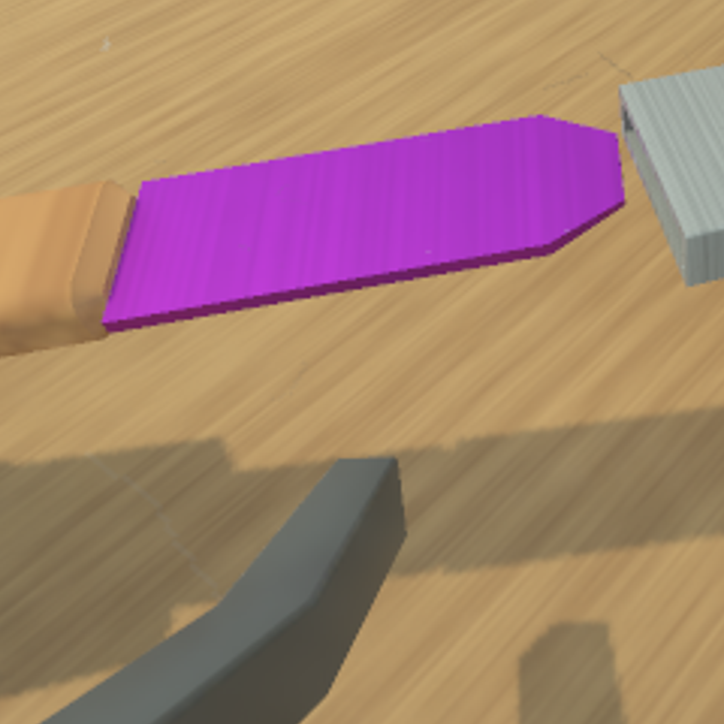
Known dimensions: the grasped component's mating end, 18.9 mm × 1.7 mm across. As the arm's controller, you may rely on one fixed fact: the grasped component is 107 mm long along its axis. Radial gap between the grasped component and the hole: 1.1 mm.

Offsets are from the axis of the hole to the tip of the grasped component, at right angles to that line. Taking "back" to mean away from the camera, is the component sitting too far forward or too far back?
too far back

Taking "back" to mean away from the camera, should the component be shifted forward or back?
forward

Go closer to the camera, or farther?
Closer.

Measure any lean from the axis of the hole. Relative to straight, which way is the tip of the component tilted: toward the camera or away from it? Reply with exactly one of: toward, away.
toward

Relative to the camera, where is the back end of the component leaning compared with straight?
Away from the camera

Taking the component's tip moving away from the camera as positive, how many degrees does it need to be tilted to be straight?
12°

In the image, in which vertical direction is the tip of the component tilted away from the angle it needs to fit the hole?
Down

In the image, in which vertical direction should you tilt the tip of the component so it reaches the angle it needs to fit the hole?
Up

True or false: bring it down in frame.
True

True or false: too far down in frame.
False
